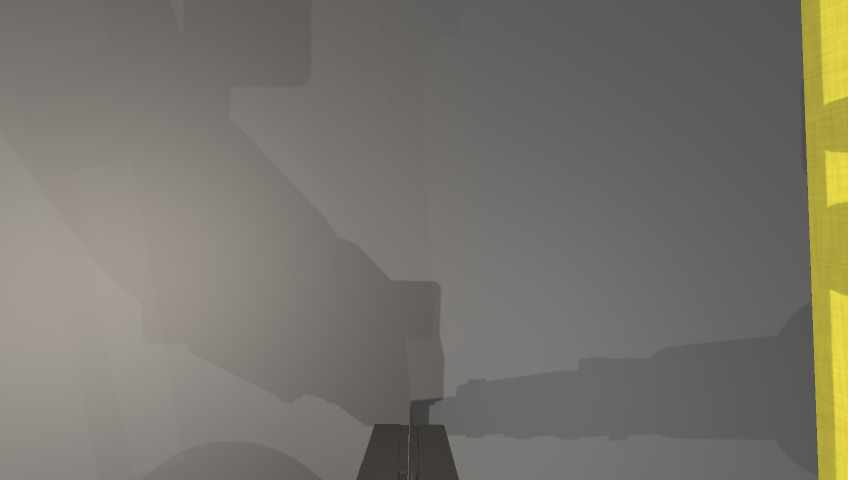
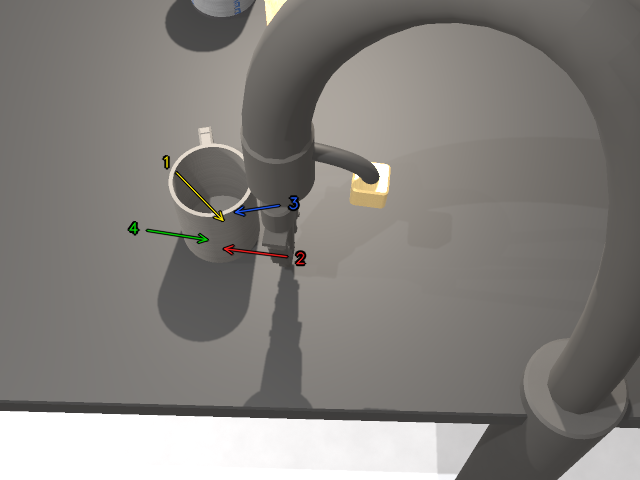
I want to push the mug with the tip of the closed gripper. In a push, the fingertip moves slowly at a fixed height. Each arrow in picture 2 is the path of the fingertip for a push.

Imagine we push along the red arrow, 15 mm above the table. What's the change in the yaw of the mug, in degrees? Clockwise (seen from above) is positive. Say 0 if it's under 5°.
12
